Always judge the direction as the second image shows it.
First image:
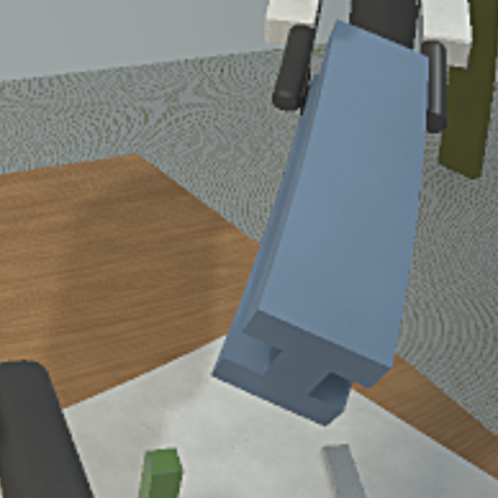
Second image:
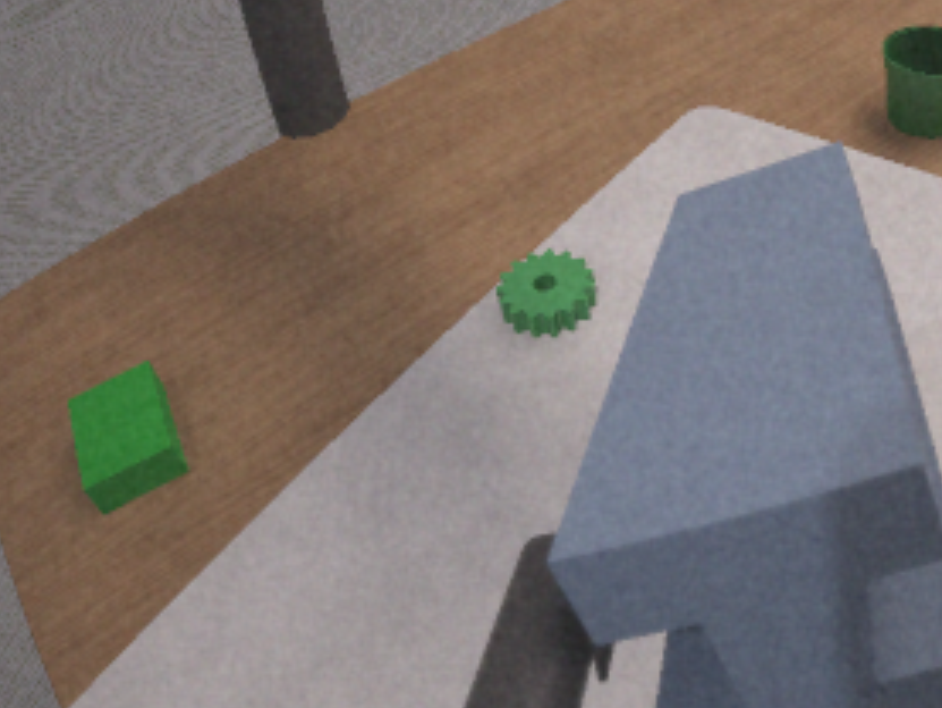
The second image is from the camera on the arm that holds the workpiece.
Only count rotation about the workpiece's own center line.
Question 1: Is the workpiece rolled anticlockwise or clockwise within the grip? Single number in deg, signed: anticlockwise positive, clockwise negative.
17
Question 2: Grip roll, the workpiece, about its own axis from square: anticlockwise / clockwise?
Anticlockwise
